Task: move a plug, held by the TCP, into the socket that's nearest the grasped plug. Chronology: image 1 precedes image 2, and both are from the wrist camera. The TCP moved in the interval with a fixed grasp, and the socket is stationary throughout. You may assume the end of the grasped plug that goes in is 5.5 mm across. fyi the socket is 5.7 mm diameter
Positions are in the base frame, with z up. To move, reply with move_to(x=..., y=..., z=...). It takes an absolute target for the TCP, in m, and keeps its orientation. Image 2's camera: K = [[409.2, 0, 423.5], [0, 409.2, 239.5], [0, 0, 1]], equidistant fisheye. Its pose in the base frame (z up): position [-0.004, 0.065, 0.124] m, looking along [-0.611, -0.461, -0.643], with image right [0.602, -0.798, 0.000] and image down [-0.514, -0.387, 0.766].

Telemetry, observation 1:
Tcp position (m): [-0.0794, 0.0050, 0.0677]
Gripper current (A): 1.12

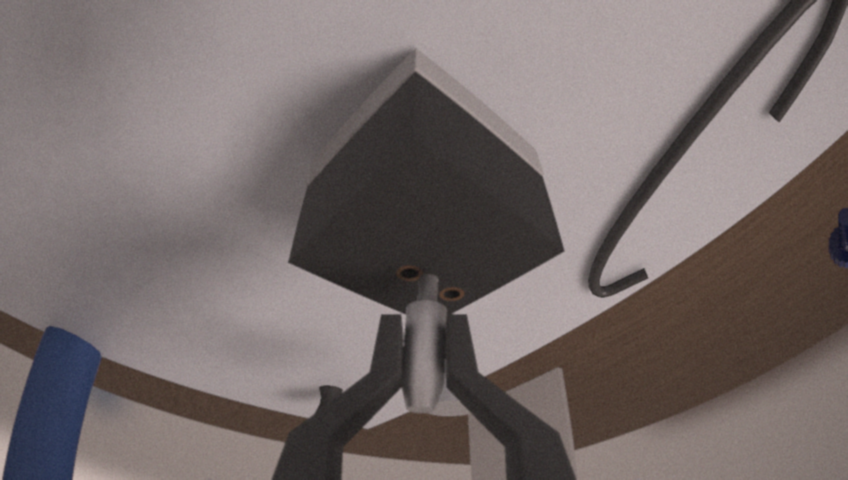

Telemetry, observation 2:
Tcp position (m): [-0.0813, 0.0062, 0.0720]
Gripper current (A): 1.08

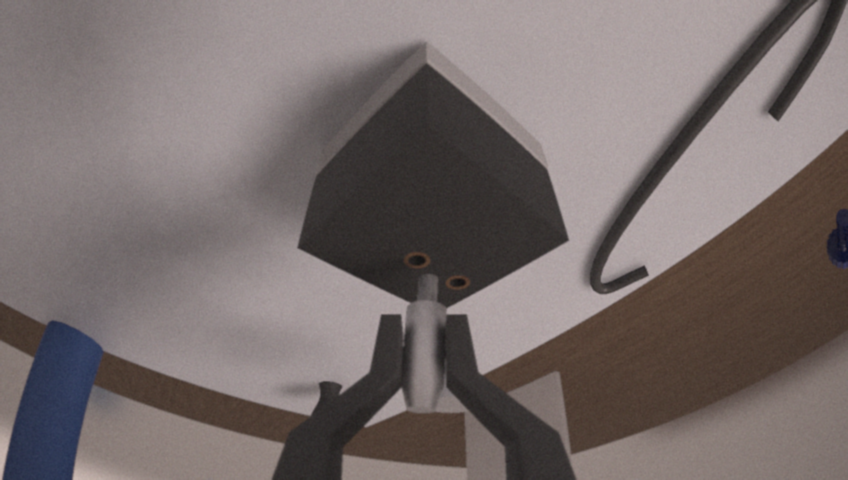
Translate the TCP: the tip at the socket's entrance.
move_to(x=-0.0843, y=0.0082, z=0.0651)
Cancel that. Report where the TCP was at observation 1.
[-0.0794, 0.0050, 0.0677]
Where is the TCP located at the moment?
[-0.0813, 0.0062, 0.0720]
